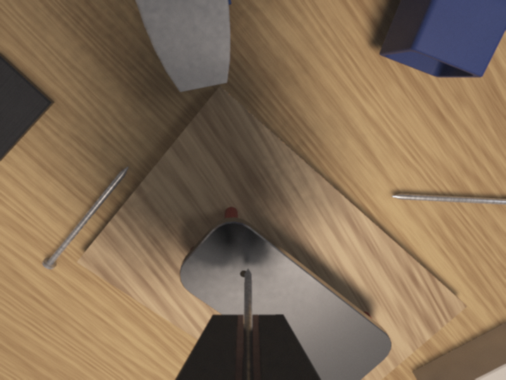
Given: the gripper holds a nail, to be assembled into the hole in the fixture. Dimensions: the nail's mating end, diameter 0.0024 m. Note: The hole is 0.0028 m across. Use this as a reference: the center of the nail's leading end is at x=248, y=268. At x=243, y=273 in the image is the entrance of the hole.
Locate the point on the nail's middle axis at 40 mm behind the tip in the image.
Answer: x=248, y=364

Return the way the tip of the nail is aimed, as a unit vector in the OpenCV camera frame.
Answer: [-0.01, -0.32, 0.95]

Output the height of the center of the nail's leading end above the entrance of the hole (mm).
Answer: 1.7 mm

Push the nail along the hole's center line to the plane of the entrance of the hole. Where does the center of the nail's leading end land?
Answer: x=247, y=266

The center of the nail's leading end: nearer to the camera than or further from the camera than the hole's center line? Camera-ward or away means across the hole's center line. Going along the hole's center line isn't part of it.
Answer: Nearer

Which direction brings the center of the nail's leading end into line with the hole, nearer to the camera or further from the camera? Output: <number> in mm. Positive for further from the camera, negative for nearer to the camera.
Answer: 2.7

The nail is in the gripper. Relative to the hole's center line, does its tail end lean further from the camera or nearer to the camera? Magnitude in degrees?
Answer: Further, 1 deg

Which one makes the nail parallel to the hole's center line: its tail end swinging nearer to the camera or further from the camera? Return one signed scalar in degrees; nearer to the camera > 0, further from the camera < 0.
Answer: 1

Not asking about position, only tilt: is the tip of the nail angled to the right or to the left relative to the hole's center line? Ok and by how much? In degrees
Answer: Right, 3 deg
